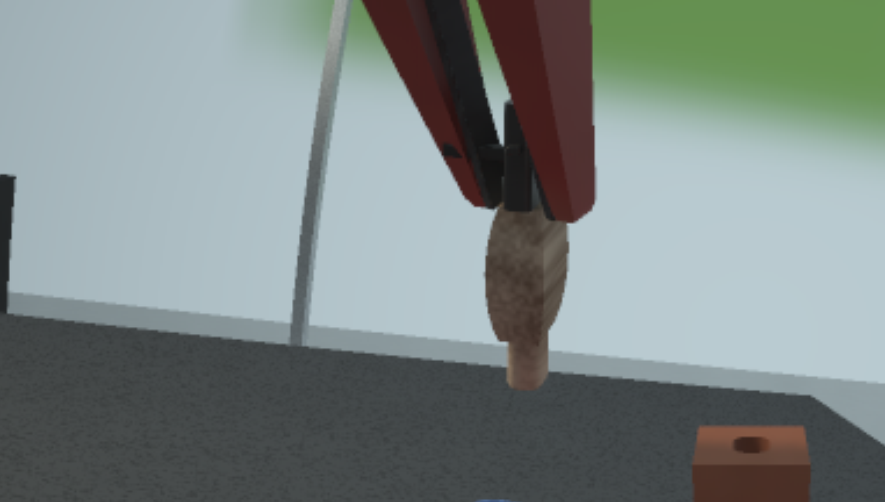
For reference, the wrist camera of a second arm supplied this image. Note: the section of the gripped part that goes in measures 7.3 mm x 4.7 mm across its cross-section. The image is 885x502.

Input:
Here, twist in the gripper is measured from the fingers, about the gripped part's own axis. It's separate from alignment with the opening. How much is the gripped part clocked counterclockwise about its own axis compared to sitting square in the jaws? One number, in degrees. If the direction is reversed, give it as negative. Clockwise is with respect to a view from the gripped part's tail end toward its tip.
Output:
29

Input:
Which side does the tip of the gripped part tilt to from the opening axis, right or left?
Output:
left

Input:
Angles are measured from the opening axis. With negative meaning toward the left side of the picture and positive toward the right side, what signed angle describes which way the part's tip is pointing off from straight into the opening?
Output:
-3°

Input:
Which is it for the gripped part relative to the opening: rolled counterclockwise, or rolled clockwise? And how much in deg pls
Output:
clockwise, 5°

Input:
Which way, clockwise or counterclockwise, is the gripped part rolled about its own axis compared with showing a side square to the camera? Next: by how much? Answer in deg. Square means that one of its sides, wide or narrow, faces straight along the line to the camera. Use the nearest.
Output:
clockwise, 16°

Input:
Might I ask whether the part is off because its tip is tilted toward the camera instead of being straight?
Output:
No

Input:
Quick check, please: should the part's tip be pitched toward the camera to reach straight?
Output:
Yes

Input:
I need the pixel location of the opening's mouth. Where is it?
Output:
x=751, y=444

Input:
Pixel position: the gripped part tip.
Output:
x=528, y=379

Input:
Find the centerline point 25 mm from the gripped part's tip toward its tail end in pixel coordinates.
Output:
x=528, y=198

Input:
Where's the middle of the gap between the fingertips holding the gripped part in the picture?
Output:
x=530, y=207

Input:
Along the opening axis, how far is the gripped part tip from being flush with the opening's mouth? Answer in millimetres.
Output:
9.0 mm

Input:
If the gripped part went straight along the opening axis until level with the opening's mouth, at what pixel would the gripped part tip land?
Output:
x=531, y=444

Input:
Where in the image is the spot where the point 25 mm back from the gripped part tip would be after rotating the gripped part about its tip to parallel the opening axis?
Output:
x=521, y=190

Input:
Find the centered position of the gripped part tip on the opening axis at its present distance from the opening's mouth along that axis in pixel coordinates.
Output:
x=751, y=378

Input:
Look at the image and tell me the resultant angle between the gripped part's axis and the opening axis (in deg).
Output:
14°
